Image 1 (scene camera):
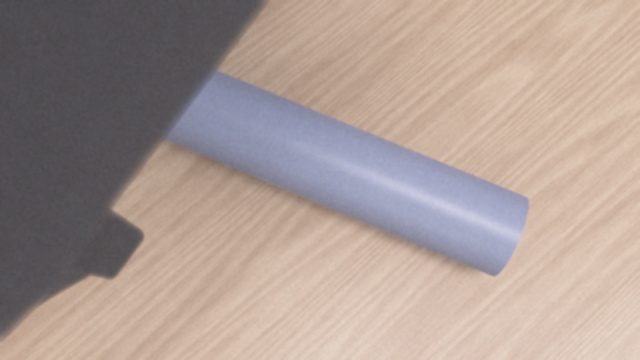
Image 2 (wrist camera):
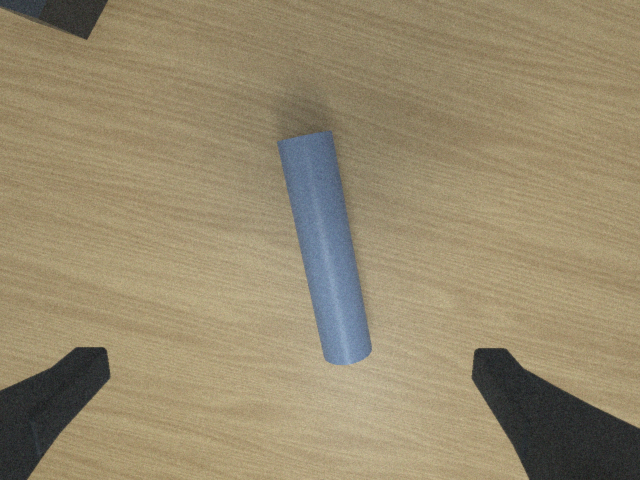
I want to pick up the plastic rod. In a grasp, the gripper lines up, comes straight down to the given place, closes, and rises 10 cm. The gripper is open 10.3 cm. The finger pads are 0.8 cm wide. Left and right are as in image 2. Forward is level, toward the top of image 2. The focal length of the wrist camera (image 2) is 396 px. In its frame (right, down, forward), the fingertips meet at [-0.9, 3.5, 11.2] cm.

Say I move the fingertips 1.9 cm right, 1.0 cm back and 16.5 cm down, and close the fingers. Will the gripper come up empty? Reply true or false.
false

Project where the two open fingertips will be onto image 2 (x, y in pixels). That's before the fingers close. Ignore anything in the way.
[263, 248] and [411, 248]
